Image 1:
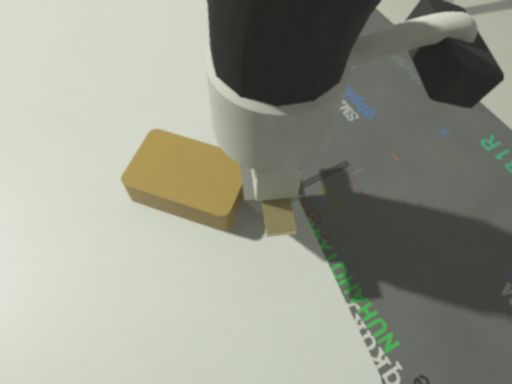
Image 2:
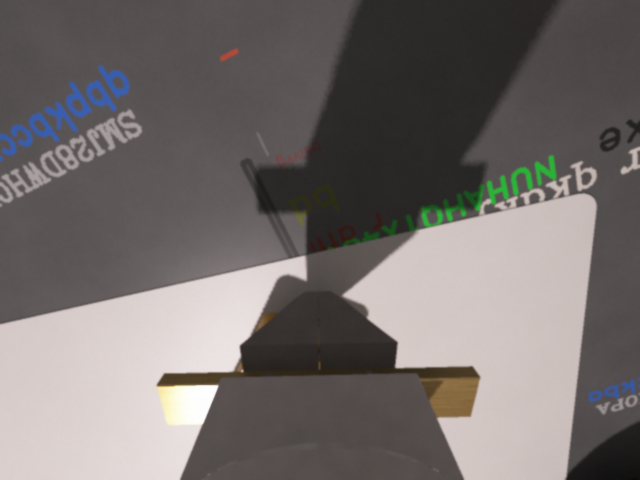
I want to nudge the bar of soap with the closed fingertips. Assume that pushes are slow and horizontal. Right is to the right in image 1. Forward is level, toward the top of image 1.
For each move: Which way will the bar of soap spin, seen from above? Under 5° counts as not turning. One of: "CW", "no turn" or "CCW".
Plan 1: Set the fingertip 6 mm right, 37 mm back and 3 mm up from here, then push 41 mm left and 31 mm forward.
no turn
